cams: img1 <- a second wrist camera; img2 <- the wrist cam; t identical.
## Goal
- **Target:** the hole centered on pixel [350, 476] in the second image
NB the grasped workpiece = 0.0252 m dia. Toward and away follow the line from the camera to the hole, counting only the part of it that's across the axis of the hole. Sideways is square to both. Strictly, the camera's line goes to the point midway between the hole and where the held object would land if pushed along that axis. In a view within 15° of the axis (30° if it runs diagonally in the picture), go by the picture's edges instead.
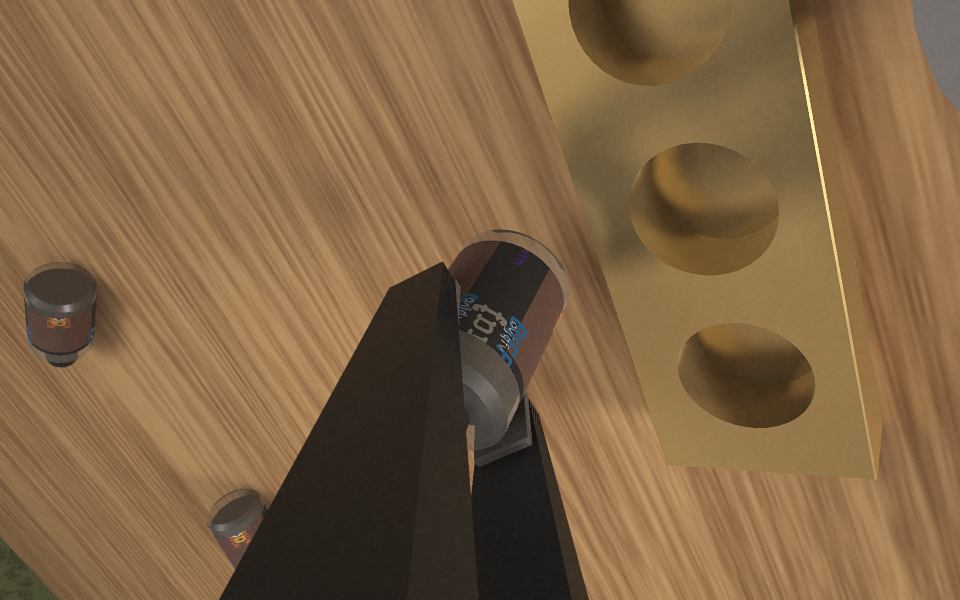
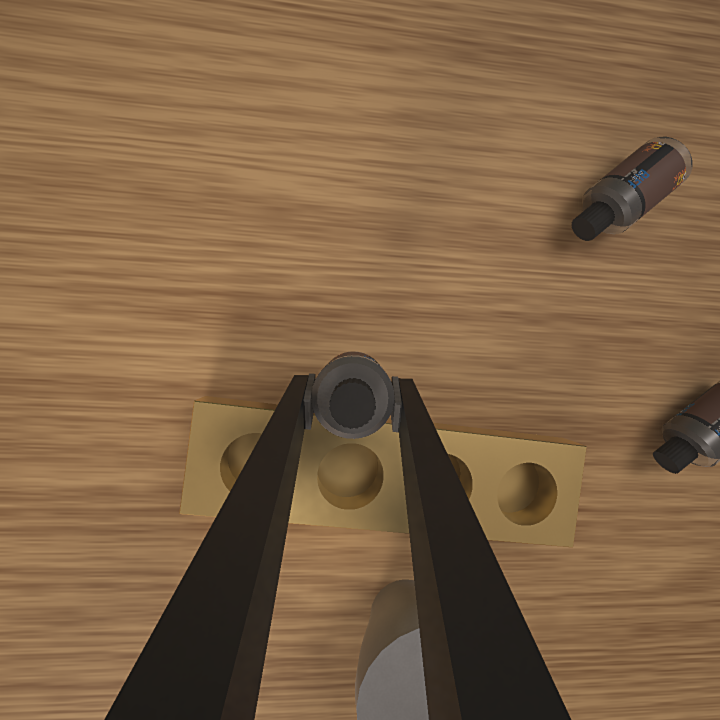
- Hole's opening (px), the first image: (700, 212)
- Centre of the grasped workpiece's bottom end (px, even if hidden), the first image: (515, 273)
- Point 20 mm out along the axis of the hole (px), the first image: (671, 265)
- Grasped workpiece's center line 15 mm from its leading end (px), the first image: (490, 317)
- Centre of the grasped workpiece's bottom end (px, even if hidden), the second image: (353, 382)
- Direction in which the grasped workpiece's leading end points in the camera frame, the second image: [-0.01, -0.06, 1.00]
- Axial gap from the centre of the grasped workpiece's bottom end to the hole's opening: 7.9 mm
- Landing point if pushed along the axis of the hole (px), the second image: (351, 381)
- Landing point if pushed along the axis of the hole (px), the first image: (530, 255)
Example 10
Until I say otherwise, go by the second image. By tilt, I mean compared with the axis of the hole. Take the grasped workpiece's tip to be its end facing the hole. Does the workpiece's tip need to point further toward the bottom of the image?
Yes
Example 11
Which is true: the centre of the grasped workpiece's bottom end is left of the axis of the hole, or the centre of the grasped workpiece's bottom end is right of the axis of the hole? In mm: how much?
0.4 mm right
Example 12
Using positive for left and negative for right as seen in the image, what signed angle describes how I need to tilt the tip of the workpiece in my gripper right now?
6°
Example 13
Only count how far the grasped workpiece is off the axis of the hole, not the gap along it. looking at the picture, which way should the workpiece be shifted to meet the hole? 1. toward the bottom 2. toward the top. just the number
1
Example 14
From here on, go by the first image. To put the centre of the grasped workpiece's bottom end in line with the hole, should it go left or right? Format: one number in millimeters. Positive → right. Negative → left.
+23.3
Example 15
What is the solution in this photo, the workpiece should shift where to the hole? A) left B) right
B
